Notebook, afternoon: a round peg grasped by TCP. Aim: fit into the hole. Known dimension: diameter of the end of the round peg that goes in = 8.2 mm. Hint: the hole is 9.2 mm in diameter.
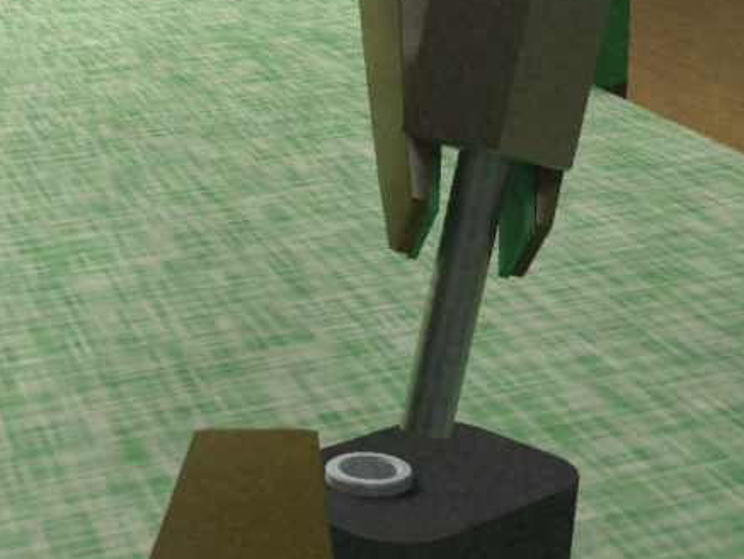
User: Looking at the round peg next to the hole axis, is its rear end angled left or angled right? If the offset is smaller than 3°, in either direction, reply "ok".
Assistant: Right

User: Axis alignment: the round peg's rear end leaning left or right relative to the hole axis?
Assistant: Right

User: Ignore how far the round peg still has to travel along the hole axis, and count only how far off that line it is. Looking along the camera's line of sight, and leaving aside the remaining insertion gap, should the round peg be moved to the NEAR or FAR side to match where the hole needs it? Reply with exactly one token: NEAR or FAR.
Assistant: FAR

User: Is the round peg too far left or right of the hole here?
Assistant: right

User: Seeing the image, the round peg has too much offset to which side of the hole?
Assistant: The right

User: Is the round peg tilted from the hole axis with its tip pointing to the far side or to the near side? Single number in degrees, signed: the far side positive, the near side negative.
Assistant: -11

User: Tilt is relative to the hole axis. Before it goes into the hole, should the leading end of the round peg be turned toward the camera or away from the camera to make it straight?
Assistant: away

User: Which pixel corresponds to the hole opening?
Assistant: (369, 467)

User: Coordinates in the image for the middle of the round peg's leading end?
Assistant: (424, 431)

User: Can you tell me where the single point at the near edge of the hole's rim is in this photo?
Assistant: (368, 478)

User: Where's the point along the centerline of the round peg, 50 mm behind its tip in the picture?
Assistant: (496, 106)

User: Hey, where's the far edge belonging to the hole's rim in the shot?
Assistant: (370, 456)

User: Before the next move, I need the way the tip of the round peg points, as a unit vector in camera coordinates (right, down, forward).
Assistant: [-0.21, 0.97, 0.16]

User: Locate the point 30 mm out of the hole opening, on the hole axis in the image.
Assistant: (380, 284)

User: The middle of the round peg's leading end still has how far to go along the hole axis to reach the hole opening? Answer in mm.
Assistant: 8.5 mm

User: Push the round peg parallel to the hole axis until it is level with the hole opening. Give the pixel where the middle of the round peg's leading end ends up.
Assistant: (420, 483)

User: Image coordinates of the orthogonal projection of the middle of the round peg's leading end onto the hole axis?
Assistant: (372, 417)

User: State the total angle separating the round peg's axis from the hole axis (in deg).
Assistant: 14°
